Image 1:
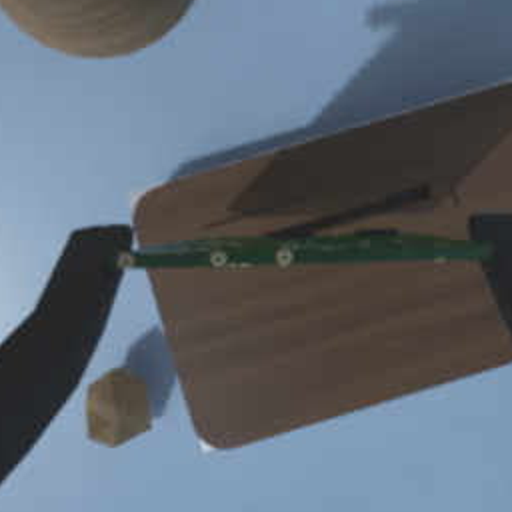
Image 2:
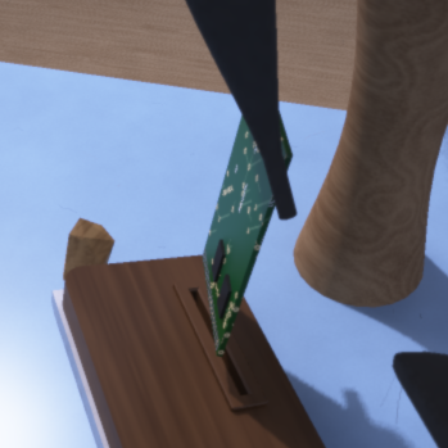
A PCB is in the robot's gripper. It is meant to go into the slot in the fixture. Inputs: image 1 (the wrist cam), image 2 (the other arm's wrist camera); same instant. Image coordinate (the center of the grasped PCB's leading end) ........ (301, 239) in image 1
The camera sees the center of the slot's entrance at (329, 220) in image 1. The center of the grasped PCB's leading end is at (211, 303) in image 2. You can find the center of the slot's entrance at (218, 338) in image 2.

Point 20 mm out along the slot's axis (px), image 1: (333, 220)
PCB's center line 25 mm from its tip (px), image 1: (302, 243)
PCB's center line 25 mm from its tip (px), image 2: (231, 238)
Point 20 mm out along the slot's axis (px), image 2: (234, 290)
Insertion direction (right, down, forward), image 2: [-0.19, 0.66, 0.73]
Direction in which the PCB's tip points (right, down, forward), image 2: [-0.19, 0.66, 0.73]
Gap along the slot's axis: 8.7 mm
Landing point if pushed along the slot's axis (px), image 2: (205, 323)
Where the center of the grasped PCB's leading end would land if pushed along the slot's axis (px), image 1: (301, 238)

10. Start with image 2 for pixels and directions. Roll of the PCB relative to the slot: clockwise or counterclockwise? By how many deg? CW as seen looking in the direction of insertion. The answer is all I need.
15° clockwise

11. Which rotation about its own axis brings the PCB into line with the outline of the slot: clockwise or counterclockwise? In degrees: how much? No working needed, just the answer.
15° counterclockwise

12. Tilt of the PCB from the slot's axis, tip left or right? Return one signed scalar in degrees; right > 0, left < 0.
0

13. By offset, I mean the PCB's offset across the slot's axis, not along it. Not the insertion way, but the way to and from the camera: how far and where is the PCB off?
4.1 mm too far from the camera

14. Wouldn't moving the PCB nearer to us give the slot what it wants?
Yes

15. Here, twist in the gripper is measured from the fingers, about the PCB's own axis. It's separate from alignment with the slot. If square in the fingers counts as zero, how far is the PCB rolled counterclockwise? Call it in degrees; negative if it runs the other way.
0

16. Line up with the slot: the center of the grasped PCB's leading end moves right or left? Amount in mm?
5.1 mm right

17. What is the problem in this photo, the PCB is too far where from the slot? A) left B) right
A
